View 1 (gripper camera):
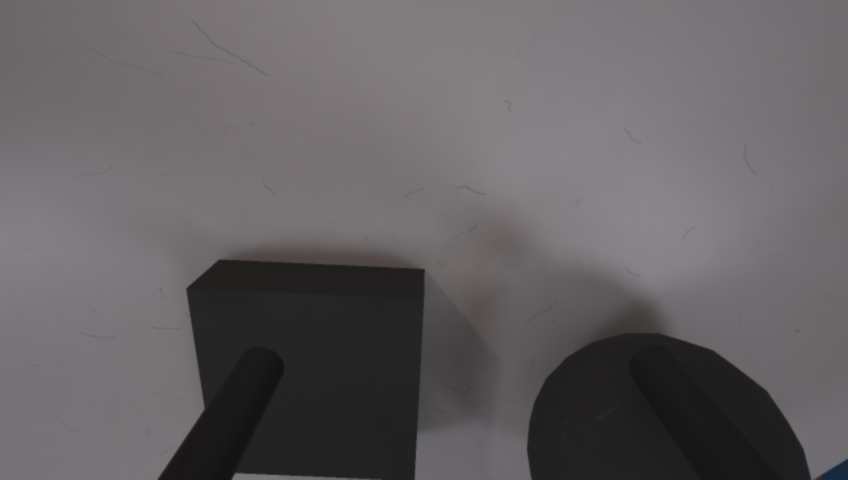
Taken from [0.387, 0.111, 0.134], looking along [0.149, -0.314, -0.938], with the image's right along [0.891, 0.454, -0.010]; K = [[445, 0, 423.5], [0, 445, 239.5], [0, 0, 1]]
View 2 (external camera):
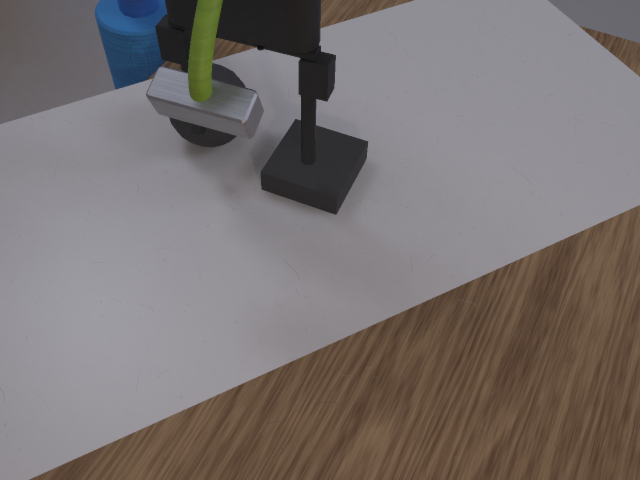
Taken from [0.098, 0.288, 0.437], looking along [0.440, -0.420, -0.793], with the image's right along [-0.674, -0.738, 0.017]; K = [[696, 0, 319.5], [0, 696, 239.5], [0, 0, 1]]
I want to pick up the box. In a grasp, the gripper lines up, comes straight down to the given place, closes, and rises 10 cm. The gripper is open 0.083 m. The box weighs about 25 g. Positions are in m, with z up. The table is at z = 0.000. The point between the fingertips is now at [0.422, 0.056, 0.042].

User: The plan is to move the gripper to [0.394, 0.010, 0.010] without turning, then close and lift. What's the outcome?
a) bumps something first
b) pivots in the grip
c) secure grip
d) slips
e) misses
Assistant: c
